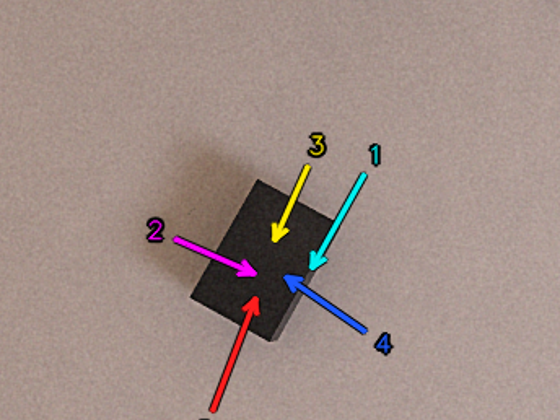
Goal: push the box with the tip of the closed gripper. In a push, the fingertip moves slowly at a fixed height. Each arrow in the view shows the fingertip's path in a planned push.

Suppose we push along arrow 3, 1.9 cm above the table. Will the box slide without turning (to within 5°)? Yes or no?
Yes
